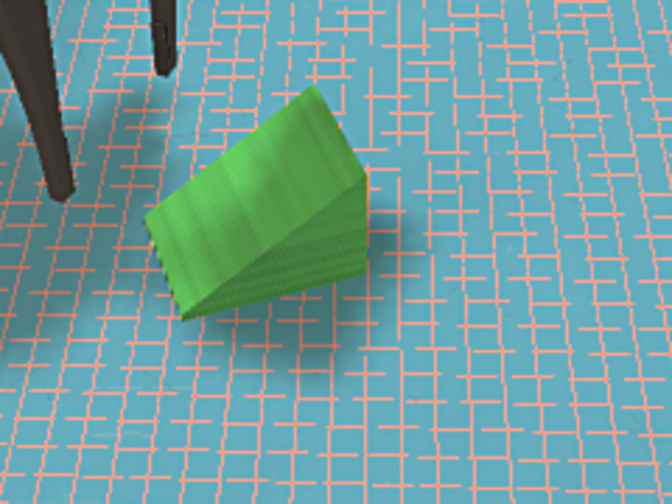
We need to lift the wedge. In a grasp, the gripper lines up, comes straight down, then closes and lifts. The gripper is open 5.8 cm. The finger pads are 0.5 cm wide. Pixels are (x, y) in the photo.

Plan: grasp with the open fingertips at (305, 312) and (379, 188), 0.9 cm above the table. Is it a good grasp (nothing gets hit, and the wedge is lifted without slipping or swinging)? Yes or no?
No
